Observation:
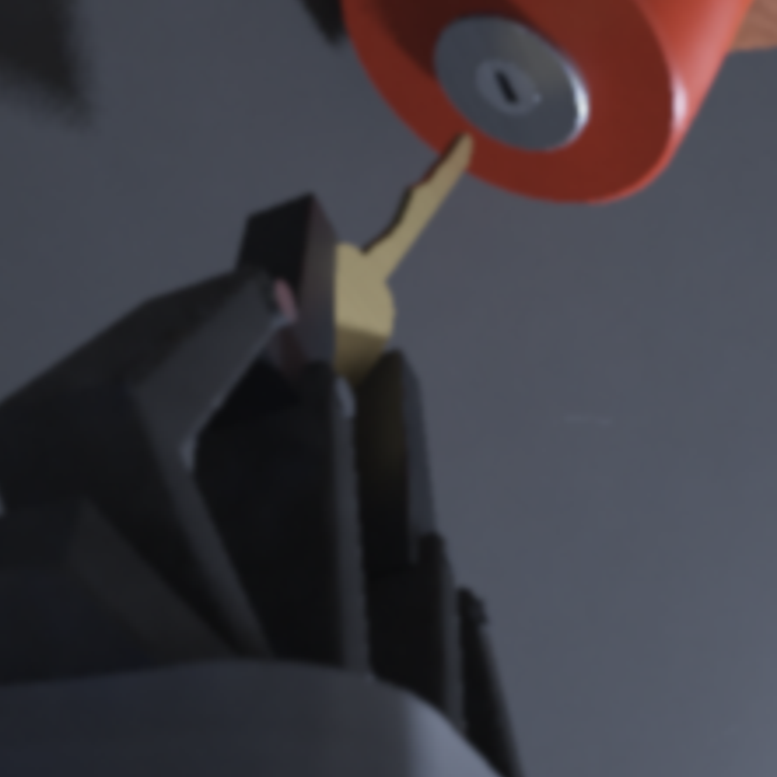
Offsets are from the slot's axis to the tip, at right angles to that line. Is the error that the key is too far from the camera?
Yes
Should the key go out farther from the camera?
No
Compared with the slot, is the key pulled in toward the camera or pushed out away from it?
Pushed out
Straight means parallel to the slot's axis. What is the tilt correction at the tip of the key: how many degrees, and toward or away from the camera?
4° away from the camera
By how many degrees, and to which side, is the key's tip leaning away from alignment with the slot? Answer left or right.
2 degrees, left
